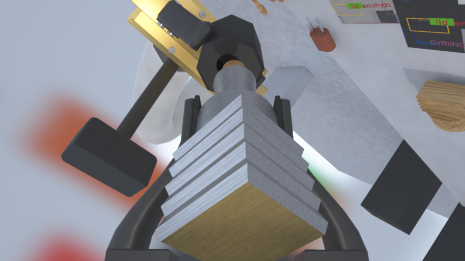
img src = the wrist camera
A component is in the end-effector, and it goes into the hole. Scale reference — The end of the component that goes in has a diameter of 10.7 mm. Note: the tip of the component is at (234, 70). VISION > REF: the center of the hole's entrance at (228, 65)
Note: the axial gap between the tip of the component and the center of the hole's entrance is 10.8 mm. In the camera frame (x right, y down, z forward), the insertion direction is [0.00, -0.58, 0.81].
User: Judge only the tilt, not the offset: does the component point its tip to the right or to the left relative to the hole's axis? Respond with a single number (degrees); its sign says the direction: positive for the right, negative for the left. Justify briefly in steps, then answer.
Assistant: Tip at (234, 70)
50 mm back along its center line: (237, 141)
If it were straight, that would be at (232, 138)
The difference has a component of 5.8 px to the right
At about 3.2 px/mm, that's 5.8 / 3.2 = 1.8 mm
Its tail end leans asin(1.8 / 50) = 2° that way, so its tip points to the left
So: -2

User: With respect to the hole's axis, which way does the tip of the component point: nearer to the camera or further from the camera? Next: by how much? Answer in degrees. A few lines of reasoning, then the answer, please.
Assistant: If it were straight, the component would be seen about 24° from end-on
It's seen about 26° from end-on
Its tail end leans 26 - 24 = 2° further from the camera, so its tip points nearer to the camera
So: nearer, 2°

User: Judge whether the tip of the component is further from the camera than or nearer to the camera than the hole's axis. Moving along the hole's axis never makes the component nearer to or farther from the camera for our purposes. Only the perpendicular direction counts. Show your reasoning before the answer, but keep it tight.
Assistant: Tip at (234, 70), hole at (228, 65)
Gap along the axis ≈ 10.8 mm
Pushed straight in, it lands at (234, 61)
Its miss has a component of 4.7 px nearer to the camera
Scale that way ≈ 1.96 px/mm
Offset = 4.7 / 1.96 = 2.4 mm
So: nearer
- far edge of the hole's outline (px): (227, 76)
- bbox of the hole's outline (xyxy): [216, 54, 240, 76]
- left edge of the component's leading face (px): (222, 70)
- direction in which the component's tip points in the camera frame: [-0.03, -0.61, 0.79]
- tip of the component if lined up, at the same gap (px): (227, 75)
